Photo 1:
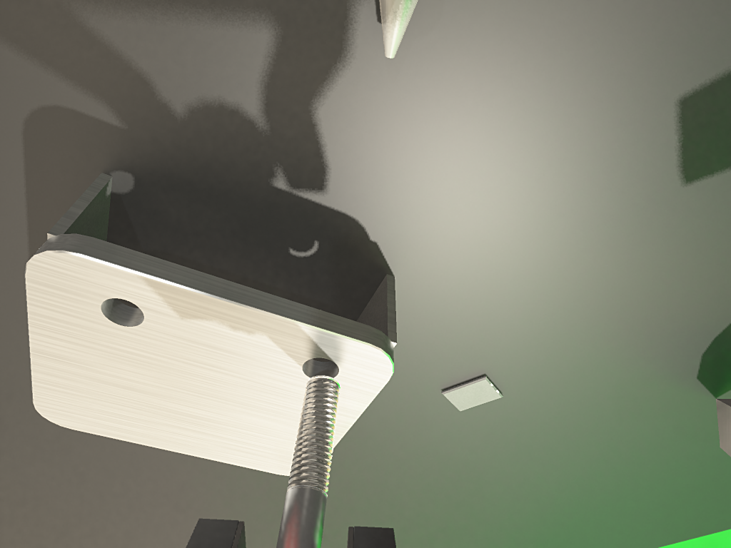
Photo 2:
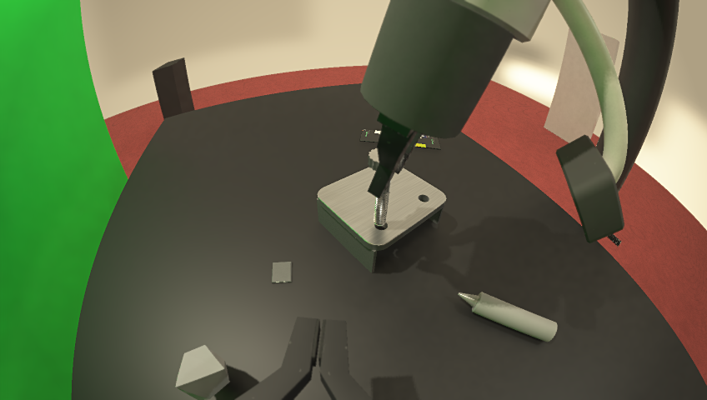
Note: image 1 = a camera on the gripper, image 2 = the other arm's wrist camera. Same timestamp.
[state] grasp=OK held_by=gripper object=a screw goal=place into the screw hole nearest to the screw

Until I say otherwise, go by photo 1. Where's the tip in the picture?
[323, 384]
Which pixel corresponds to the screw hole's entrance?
[320, 369]
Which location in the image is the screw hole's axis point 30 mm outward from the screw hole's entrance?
[308, 470]
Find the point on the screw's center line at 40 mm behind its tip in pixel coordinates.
[300, 537]
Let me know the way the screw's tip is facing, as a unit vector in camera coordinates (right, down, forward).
[0.07, -0.68, 0.73]
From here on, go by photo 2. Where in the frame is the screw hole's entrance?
[381, 225]
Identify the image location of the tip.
[379, 222]
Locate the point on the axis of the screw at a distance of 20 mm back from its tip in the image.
[381, 201]
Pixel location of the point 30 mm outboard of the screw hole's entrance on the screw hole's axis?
[384, 196]
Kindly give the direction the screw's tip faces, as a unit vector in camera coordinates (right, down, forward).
[-0.03, 0.81, 0.58]
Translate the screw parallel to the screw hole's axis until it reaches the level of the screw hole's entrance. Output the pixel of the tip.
[379, 225]
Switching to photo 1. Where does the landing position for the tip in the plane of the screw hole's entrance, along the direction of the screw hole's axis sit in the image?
[325, 372]
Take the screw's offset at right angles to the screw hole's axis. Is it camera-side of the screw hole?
No.
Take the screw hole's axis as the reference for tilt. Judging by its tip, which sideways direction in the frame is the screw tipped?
Right
